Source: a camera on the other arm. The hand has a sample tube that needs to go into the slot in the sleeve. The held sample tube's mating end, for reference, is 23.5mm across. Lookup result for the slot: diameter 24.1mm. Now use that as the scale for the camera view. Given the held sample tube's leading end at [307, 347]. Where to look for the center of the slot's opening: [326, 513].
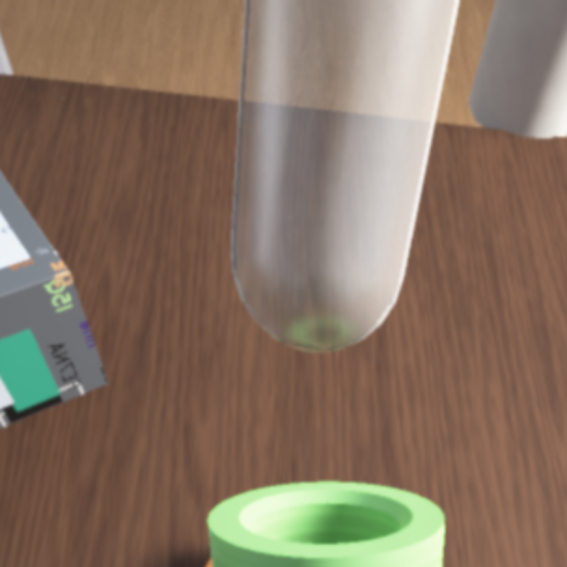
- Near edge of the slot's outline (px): [327, 539]
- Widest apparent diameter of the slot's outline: 148 px
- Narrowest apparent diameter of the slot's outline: 47 px
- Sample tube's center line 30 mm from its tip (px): [340, 88]
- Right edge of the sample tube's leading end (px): [322, 350]
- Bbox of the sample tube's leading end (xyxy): [291, 343, 322, 352]
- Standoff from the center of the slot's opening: 25.3 mm
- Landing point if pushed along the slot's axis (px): [310, 513]
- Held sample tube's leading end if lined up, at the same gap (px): [325, 347]

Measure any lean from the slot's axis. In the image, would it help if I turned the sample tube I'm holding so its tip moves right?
Yes

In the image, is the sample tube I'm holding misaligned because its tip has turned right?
No

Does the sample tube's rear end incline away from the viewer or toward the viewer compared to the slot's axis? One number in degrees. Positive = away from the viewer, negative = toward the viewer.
-9.8
